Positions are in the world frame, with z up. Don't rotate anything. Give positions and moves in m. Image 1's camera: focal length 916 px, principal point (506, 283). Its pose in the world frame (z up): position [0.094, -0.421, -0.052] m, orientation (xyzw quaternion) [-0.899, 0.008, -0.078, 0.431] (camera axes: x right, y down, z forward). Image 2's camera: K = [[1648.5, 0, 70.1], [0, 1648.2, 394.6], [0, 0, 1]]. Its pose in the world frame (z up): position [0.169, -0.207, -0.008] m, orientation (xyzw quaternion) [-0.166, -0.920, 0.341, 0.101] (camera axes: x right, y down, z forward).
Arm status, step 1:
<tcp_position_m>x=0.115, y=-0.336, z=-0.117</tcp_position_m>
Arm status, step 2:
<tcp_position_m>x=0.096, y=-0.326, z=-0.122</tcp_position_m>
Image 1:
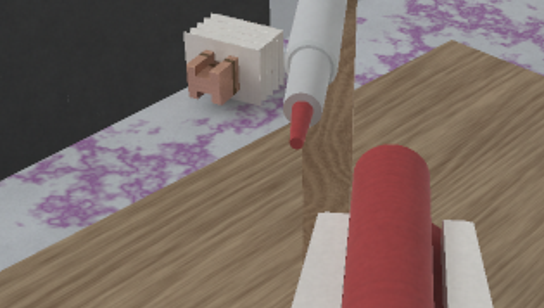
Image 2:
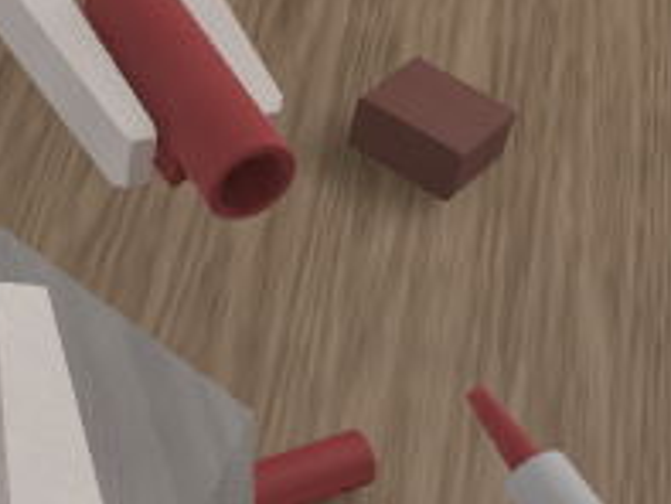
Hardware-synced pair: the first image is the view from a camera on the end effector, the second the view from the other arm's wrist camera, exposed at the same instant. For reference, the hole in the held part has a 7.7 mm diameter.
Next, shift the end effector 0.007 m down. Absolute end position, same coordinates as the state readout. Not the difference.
x=0.096, y=-0.326, z=-0.129

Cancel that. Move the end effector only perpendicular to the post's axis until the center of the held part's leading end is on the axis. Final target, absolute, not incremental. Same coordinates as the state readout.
x=0.081, y=-0.326, z=-0.133
